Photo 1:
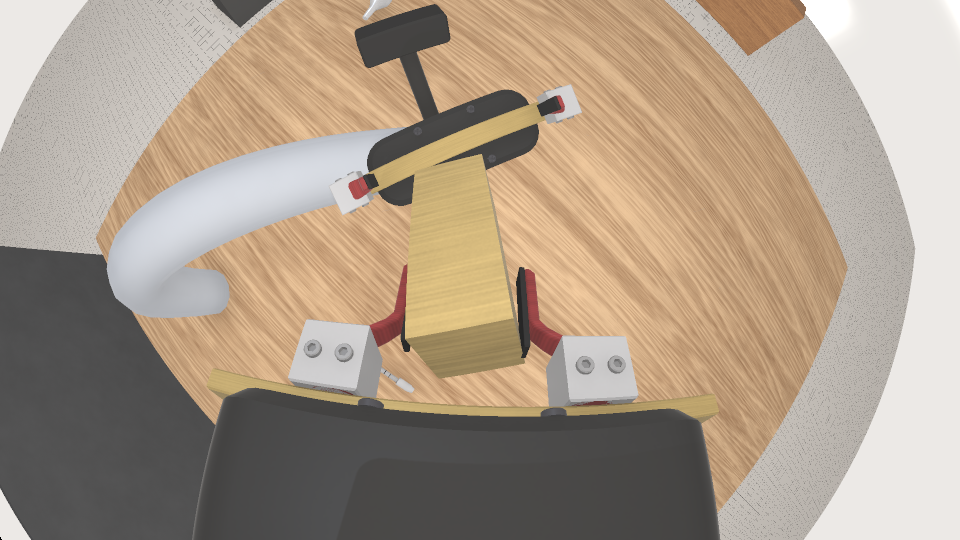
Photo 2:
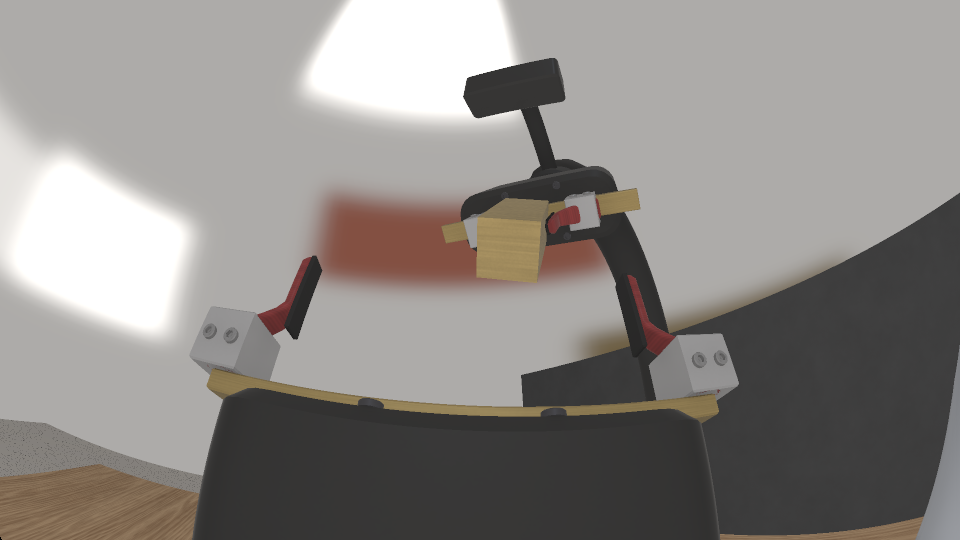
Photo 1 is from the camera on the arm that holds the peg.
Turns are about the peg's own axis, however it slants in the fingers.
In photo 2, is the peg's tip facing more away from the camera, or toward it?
Toward

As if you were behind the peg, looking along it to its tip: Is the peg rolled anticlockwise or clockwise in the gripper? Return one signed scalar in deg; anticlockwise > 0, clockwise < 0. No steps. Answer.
16

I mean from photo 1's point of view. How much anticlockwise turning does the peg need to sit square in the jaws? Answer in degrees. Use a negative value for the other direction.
-16

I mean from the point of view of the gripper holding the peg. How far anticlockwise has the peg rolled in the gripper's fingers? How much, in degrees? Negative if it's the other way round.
16

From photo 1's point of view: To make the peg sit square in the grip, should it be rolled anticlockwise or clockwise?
Clockwise
